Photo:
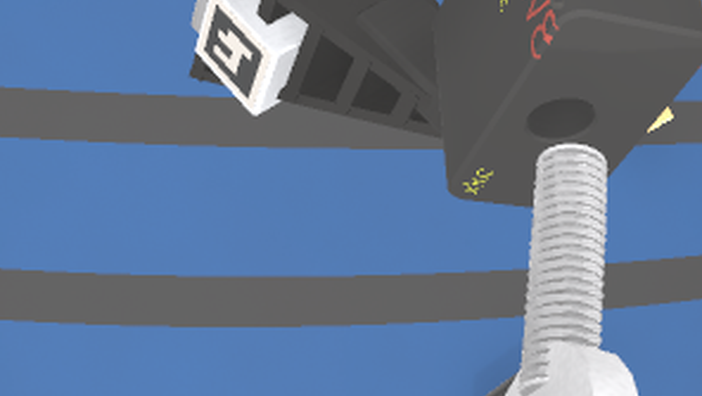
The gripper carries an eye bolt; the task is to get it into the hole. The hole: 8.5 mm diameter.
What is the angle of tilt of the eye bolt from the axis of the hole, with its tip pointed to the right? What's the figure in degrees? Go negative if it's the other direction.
11
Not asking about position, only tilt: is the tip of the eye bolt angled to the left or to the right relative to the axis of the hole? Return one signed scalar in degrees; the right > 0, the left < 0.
11
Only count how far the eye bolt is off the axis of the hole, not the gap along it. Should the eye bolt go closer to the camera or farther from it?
Farther
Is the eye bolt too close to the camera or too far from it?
Too close
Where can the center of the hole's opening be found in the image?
(561, 121)
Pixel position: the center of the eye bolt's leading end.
(572, 162)
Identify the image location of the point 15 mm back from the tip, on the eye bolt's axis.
(565, 282)
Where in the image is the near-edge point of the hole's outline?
(557, 101)
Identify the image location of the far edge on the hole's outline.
(565, 140)
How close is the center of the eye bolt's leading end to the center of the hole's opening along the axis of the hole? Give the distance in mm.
9.9 mm
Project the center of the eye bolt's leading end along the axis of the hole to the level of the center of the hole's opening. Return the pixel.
(559, 91)
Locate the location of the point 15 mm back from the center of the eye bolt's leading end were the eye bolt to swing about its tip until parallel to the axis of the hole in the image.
(593, 281)
